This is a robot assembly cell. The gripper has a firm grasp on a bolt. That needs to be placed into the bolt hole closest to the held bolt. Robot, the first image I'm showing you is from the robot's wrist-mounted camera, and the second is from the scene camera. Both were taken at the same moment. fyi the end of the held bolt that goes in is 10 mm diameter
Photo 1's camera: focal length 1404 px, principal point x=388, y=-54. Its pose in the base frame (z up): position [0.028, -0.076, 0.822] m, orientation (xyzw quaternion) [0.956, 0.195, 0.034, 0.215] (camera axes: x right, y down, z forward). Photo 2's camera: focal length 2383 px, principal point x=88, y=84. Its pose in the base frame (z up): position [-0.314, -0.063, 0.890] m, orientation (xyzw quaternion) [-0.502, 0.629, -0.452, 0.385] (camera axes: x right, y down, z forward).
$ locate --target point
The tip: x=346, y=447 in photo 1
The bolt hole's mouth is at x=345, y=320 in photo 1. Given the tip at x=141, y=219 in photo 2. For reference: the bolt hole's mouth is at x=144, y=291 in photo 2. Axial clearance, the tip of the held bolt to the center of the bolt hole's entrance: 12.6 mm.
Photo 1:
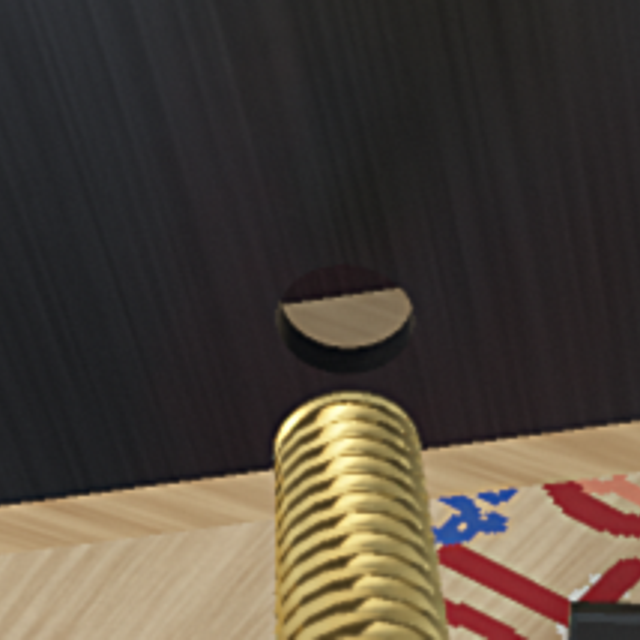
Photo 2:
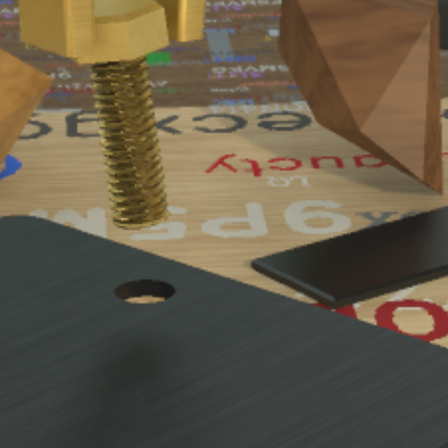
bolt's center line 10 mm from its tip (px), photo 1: x=355, y=561
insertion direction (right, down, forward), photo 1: [0.02, -0.42, 0.91]
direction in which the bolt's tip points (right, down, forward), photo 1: [-0.08, -0.36, 0.93]
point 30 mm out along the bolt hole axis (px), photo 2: x=140, y=121
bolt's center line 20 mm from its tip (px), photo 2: x=124, y=105
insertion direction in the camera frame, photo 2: [0.03, 0.96, 0.29]
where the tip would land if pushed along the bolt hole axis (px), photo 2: x=143, y=289
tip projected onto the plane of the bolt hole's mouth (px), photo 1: x=354, y=322

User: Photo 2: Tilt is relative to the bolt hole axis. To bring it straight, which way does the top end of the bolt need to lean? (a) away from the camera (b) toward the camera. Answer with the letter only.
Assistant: b

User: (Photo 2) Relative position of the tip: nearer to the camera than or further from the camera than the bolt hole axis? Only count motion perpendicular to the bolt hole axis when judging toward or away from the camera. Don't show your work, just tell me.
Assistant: further

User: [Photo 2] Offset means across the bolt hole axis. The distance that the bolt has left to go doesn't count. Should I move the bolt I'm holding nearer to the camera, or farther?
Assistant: I should move it nearer.

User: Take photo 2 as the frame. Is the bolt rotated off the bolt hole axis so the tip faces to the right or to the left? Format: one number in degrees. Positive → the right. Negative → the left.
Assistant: +7

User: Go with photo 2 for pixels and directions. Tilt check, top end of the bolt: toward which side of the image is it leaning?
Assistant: Left
